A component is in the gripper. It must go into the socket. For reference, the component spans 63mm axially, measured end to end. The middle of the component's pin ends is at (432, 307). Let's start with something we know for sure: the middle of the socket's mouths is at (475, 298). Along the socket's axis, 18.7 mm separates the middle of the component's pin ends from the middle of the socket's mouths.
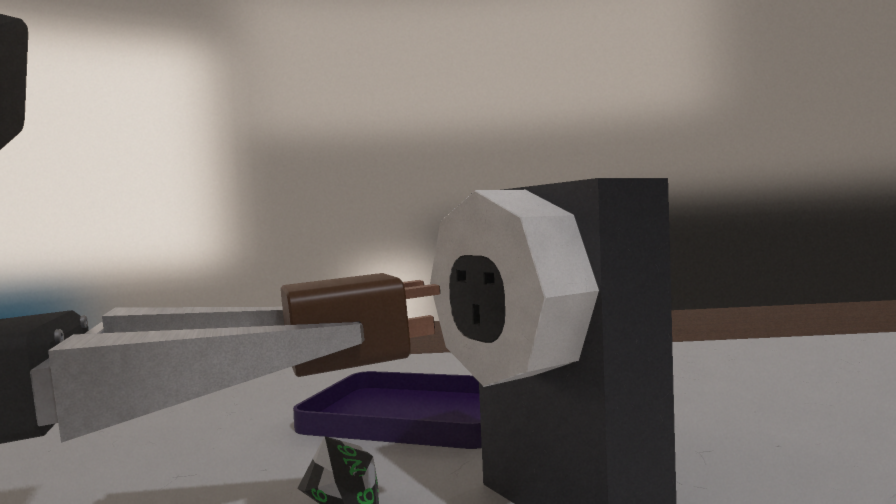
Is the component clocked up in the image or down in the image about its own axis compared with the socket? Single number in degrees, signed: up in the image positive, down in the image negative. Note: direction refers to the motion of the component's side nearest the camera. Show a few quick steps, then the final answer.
Across its tip, its midline runs from (429, 282) to (434, 333)
Matched to the socket, that would run from (429, 282) to (434, 333)
So it's rolled about 0°
Final answer: 0

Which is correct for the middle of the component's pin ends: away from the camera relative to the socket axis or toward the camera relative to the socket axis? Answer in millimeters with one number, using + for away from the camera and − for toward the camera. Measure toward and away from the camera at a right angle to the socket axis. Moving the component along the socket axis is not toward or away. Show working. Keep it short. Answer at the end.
Tip at (432, 307), socket at (475, 298)
Gap along the axis ≈ 18.7 mm
Pushed straight in, it lands at (466, 303)
Its miss has a component of 8.9 px away from the camera
Scale that way ≈ 1.2 px/mm
Offset = 8.9 / 1.2 = 7.4 mm
Final answer: +7.4

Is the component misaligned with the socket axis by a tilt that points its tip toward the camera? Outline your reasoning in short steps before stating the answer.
If it were straight, the component would be seen about 61° from end-on
It's seen about 73° from end-on
Its back end leans 73 - 61 = 12° away from the camera, so its tip points toward the camera
Final answer: Yes

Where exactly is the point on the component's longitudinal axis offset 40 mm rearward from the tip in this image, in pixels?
(342, 320)

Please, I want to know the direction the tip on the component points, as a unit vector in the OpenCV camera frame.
[0.93, -0.11, 0.34]

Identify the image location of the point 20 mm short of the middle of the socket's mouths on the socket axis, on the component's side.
(437, 303)

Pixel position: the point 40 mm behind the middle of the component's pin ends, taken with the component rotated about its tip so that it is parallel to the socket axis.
(347, 318)

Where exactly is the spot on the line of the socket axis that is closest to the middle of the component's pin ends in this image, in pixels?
(439, 302)
